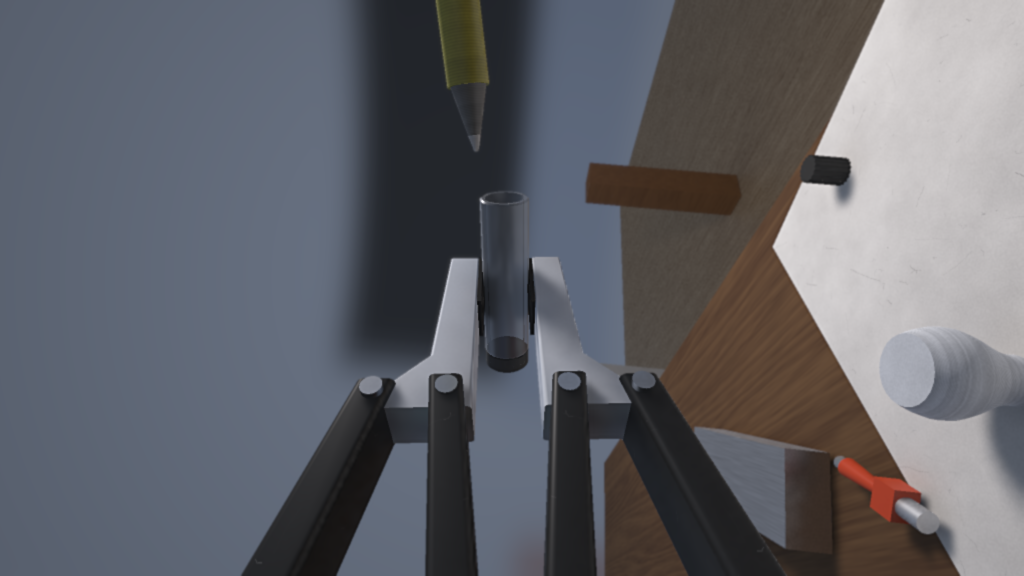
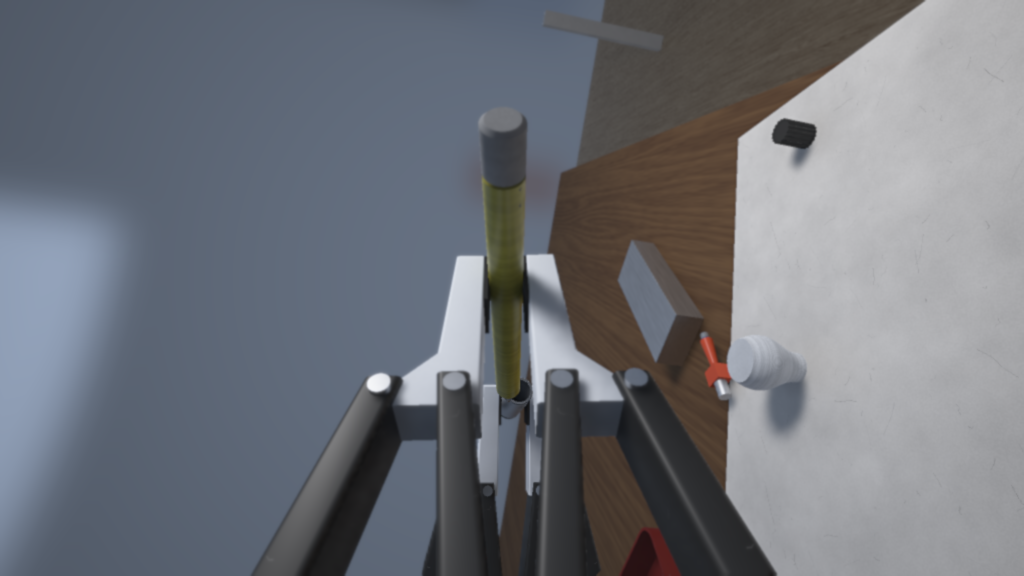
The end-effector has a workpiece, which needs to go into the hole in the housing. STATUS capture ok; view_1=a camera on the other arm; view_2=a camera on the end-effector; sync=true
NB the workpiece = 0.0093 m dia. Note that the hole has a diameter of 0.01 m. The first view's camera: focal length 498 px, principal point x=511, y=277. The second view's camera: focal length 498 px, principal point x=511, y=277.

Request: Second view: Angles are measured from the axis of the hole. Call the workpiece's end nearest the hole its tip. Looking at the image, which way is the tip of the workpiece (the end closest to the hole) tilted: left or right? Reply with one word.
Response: right
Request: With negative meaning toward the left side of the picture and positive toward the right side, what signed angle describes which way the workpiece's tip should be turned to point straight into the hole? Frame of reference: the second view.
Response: -6°
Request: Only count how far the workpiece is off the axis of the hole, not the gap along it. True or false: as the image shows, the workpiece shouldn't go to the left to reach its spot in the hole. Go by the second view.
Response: True
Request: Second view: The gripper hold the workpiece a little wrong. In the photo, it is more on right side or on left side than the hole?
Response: Left side
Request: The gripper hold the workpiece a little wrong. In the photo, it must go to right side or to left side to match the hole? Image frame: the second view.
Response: Right side
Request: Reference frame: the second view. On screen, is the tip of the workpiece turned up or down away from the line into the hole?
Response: down
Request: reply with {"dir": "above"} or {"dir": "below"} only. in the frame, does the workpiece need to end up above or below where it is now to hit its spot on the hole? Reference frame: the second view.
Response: {"dir": "above"}
